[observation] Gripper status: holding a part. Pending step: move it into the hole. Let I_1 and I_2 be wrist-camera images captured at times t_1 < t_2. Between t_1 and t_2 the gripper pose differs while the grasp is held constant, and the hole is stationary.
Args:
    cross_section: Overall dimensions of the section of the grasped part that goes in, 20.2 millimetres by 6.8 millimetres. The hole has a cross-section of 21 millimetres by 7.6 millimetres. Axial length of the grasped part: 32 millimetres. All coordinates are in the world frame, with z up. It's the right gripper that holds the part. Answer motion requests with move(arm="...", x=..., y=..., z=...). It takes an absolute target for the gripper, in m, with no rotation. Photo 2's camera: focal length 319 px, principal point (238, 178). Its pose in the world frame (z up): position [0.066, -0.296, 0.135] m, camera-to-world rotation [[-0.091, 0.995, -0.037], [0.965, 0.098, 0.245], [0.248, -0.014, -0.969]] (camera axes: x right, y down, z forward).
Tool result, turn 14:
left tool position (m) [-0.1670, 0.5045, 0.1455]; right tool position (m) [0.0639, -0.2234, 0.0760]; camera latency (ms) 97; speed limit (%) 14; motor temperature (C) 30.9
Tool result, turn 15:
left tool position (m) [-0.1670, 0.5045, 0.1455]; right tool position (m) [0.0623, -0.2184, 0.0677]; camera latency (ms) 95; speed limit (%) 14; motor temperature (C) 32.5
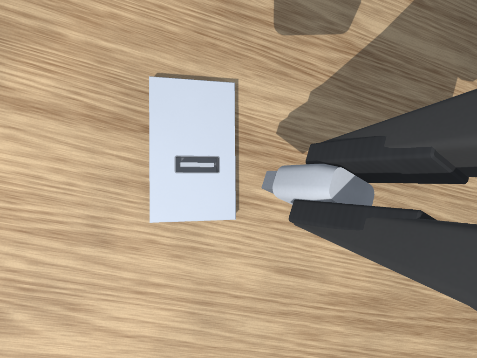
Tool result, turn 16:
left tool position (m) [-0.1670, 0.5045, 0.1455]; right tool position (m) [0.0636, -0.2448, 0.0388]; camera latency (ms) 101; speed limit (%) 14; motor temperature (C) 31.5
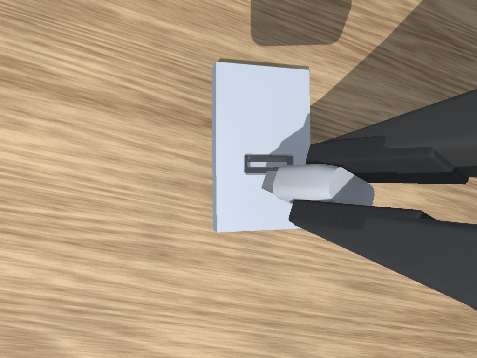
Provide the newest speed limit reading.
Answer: 14%
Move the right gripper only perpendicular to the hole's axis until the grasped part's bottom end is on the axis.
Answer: move(arm="right", x=0.0536, y=-0.2469, z=0.0388)
